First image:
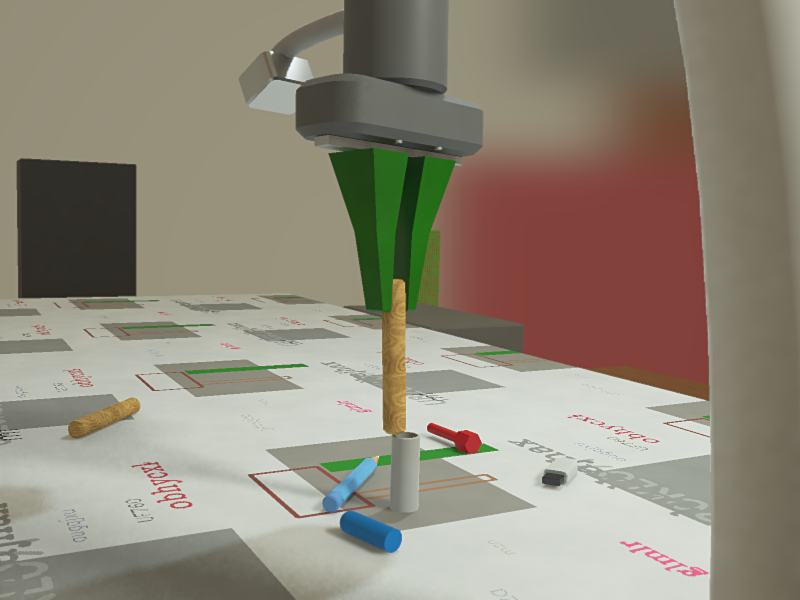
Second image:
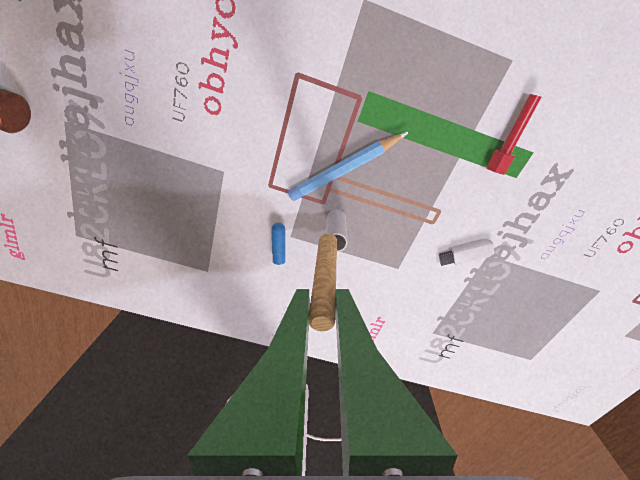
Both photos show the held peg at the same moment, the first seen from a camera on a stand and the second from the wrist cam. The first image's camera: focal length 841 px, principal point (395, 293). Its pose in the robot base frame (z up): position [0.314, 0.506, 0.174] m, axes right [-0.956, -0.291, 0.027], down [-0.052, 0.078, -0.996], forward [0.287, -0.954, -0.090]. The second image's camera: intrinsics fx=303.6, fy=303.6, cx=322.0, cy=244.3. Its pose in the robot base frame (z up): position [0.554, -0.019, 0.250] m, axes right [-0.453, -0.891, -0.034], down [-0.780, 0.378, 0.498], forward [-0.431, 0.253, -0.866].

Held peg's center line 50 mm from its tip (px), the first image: (393, 349)
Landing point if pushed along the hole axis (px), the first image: (394, 435)
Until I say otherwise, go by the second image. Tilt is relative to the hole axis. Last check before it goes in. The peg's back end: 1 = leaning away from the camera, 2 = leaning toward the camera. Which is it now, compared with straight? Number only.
2
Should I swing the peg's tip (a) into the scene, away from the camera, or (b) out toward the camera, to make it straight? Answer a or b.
b
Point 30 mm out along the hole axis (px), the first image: (407, 385)
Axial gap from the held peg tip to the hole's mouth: 2.0 mm
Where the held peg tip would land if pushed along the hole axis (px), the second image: (328, 239)
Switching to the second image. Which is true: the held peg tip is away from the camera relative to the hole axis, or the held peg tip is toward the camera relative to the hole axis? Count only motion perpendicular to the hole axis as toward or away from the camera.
Toward
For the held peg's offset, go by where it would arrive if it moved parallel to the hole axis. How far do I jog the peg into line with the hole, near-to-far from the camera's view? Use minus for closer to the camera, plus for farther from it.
+3.3 mm
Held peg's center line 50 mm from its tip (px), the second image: (325, 277)
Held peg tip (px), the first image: (394, 432)
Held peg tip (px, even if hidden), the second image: (328, 240)
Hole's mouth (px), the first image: (406, 435)
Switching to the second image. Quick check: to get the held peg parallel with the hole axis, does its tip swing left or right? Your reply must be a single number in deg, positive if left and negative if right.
1
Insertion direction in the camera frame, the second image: [0.03, -0.50, 0.87]
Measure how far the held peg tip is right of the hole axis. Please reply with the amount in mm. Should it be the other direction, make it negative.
-6.6
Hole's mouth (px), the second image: (336, 242)
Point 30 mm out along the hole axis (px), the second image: (336, 264)
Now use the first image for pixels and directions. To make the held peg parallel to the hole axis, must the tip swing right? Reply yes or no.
No
